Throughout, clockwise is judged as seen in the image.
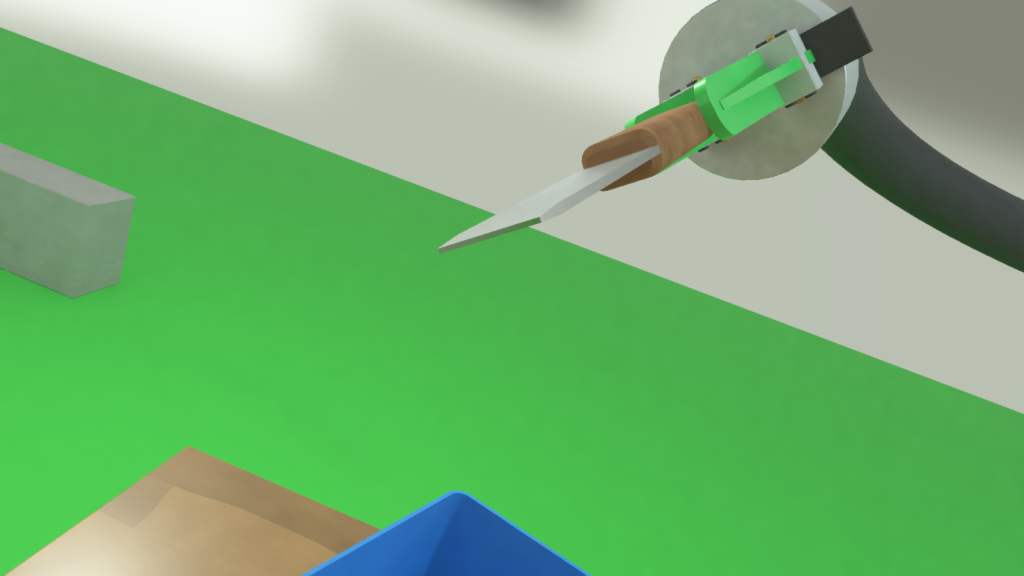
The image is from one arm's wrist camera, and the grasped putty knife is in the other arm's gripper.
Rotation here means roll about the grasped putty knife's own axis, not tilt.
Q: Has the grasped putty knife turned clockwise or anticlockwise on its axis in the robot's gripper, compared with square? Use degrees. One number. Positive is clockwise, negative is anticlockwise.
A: 9.0
